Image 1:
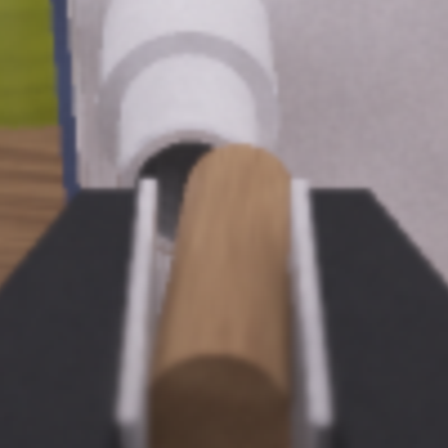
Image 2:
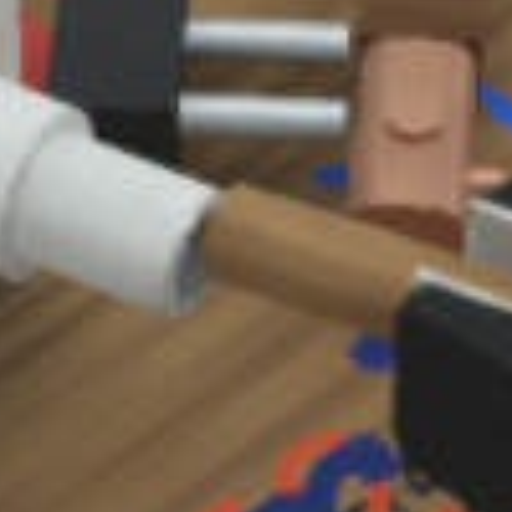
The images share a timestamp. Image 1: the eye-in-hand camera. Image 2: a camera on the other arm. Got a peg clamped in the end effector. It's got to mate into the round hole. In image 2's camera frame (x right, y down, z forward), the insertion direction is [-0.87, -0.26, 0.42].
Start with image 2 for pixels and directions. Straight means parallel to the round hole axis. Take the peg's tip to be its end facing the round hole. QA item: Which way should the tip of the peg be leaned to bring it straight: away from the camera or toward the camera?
The tip should be leaned 8.1° toward the camera.

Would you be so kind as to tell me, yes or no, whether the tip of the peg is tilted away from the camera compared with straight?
Yes

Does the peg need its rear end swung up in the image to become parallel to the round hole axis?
no

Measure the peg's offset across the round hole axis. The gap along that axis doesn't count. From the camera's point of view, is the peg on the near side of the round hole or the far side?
The far side.

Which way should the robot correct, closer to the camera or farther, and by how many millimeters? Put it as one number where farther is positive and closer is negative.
-2.6 mm

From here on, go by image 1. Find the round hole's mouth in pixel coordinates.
(189, 193)

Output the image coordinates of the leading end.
(239, 196)

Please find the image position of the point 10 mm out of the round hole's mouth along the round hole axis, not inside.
(191, 251)

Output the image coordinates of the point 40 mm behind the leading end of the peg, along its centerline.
(217, 410)

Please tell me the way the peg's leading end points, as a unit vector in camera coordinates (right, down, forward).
[0.08, -0.31, 0.95]

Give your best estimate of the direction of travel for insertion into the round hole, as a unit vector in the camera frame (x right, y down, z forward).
[0.01, -0.43, 0.90]

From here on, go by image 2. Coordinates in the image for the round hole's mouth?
(199, 256)

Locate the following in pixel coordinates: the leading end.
(229, 232)

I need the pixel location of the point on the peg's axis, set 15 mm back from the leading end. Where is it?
(383, 285)

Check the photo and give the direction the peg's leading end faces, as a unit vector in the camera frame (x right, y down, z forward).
[-0.83, -0.17, 0.53]

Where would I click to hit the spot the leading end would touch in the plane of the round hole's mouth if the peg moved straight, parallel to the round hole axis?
(221, 229)

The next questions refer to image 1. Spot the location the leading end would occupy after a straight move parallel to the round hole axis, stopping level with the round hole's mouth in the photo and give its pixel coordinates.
(239, 192)
